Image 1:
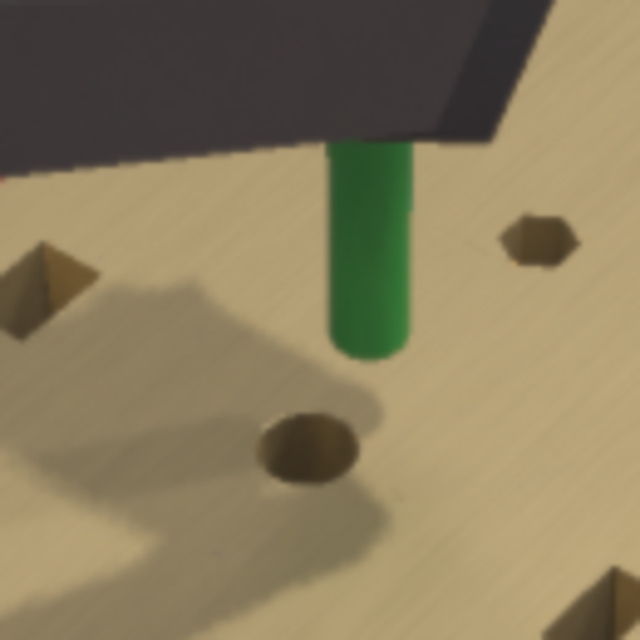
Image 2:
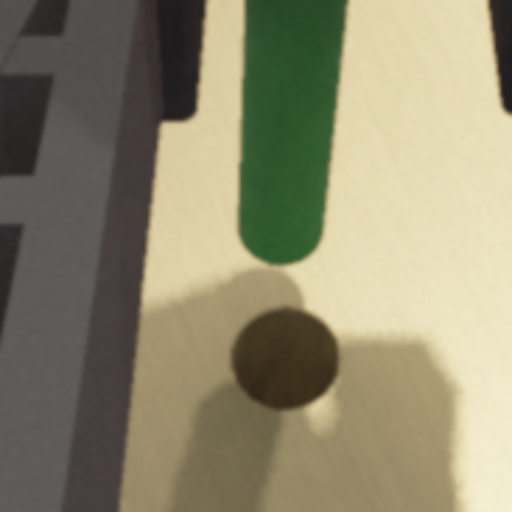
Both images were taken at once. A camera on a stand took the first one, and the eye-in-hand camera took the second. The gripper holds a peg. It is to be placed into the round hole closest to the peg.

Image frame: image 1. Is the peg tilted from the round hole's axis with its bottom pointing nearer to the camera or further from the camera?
further
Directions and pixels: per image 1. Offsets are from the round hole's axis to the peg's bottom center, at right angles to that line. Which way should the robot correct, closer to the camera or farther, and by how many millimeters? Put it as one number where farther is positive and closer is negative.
-2.8 mm
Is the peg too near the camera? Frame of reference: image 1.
No
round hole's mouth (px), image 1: (307, 447)
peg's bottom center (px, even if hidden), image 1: (368, 337)
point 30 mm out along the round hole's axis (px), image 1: (292, 155)
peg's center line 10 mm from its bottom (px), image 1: (369, 246)
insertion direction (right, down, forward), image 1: [0.00, 0.61, 0.79]
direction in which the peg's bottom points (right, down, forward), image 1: [-0.03, 0.56, 0.83]
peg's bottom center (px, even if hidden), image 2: (280, 231)
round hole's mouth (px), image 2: (285, 357)
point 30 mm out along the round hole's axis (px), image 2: (269, 161)
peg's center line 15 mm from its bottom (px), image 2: (287, 129)
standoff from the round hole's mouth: 8.9 mm
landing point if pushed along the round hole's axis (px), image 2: (284, 285)
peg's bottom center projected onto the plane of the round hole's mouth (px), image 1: (371, 419)
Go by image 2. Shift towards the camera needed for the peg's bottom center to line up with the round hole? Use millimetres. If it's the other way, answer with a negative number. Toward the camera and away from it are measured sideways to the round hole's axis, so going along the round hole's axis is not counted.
+5.8
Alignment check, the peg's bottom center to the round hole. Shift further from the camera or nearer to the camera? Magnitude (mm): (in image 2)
5.8 mm nearer
